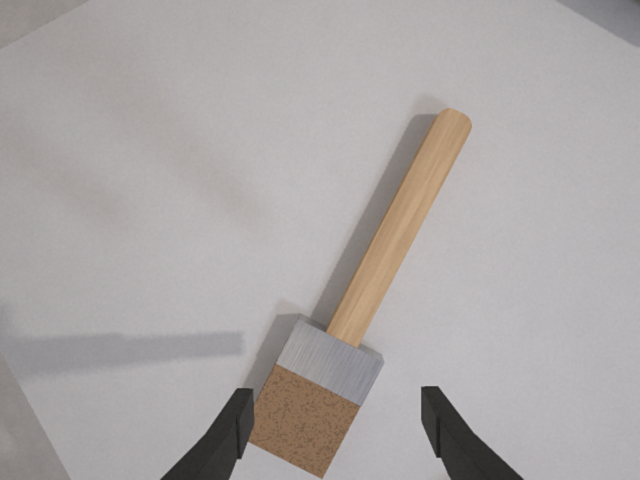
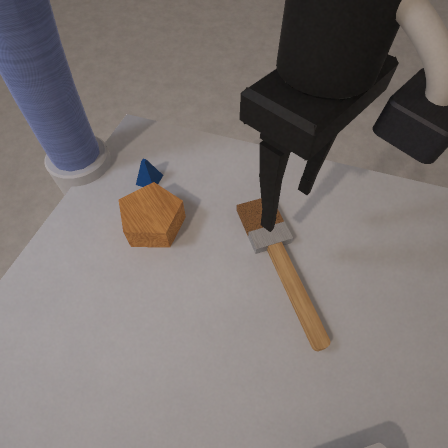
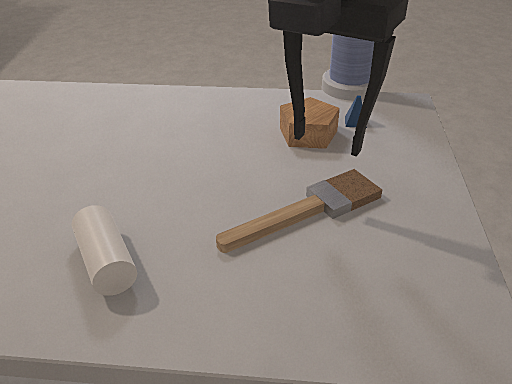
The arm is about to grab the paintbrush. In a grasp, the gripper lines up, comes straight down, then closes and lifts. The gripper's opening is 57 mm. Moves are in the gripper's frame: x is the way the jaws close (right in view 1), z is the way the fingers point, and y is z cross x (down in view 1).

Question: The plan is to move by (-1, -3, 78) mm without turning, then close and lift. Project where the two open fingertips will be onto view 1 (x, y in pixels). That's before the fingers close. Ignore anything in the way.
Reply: (278, 331) and (387, 330)

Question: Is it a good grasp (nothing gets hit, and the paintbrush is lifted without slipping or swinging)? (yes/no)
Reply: yes
